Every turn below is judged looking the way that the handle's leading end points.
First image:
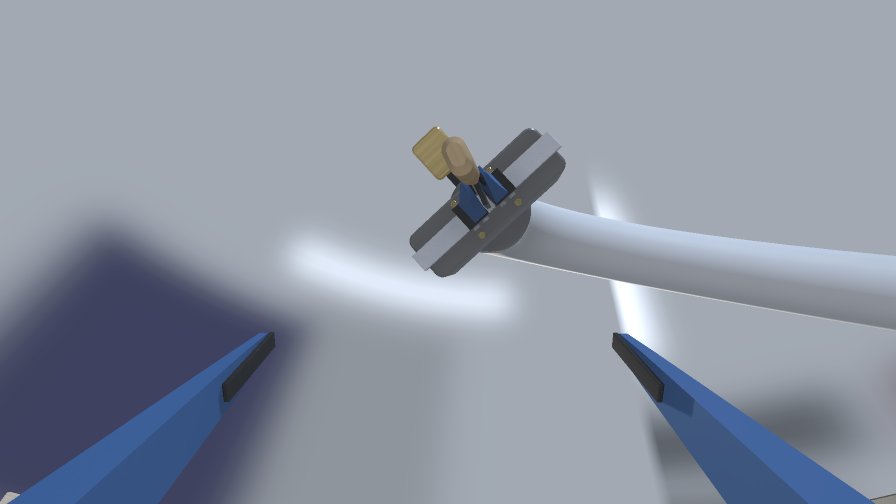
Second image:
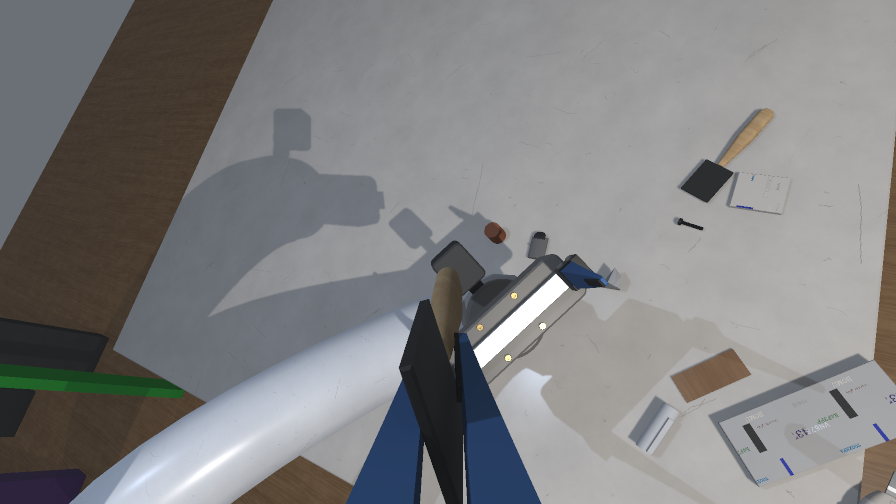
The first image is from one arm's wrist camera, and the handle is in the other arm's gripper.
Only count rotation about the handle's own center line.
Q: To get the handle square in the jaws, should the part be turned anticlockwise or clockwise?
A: clockwise

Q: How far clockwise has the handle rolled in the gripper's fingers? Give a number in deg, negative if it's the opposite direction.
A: -17
